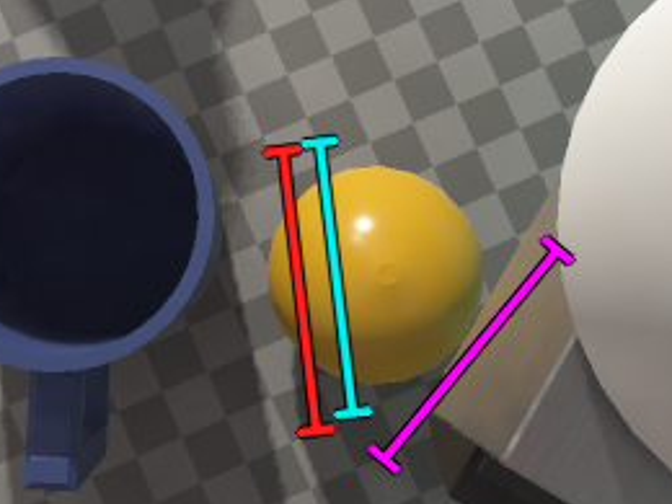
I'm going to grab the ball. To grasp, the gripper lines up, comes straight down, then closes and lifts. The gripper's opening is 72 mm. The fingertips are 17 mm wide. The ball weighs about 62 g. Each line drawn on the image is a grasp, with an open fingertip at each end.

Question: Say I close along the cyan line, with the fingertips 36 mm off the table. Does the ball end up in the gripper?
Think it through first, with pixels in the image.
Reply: Open fingertips: (319, 142) and (352, 412)
Way in: clear.
The fingers overlap it by 22 mm from their tips.
Width at the pads: 55 mm
Once gripped, the pads press on it about 10° from head-on.
Weight: about 62 g
Center of mass: (374, 274), 11 mm horizontally from the middle of where it's gripped
The pads can hold that.
Answer: Yes
